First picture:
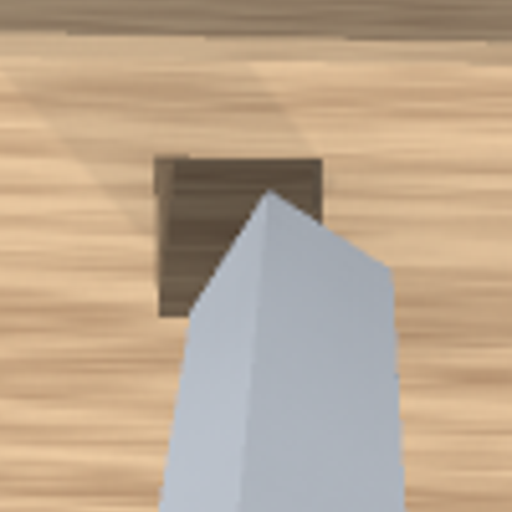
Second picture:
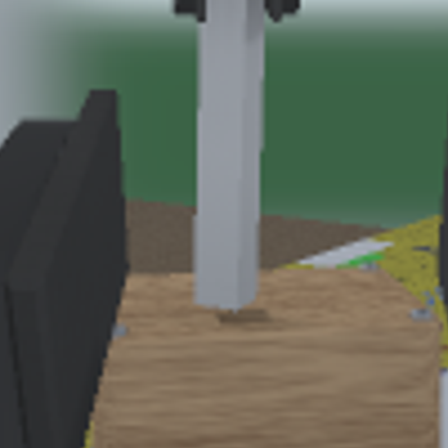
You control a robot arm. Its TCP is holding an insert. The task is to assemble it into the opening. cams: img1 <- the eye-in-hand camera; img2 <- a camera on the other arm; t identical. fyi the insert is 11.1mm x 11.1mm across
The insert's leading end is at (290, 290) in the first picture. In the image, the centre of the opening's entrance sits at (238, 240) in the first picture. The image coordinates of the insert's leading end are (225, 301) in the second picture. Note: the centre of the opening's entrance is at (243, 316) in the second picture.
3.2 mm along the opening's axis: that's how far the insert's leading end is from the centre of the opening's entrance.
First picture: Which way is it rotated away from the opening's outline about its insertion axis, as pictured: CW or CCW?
CW
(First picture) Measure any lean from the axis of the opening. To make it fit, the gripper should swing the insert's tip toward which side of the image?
Left
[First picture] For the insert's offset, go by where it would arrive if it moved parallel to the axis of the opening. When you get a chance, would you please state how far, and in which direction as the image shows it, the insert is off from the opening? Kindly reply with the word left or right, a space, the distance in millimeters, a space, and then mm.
right 4 mm
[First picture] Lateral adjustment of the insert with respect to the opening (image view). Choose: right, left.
Left
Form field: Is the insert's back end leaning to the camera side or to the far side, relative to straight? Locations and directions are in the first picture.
The back end leans 2° to the camera side.
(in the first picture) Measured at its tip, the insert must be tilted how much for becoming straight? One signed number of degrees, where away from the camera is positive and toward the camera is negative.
-2°
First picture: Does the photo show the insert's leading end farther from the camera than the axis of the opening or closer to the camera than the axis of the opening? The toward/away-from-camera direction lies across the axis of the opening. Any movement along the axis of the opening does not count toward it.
farther
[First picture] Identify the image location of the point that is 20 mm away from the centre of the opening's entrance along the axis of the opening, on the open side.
(235, 355)
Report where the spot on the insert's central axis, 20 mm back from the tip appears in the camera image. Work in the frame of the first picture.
(284, 401)
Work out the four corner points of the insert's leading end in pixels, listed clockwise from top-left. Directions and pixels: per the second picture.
(194, 304), (214, 292), (256, 298), (237, 310)
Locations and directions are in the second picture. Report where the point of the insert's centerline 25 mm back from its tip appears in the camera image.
(228, 198)
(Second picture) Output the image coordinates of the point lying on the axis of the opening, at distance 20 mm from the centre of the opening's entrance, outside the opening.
(243, 233)
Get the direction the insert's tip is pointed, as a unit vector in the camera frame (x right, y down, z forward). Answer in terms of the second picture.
[-0.04, 0.98, 0.17]
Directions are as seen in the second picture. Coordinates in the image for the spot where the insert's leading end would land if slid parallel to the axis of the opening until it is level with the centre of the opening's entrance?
(225, 314)
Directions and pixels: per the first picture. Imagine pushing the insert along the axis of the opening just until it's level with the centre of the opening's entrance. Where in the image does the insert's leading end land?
(290, 273)
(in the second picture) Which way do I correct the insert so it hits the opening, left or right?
right
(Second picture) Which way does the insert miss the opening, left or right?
left
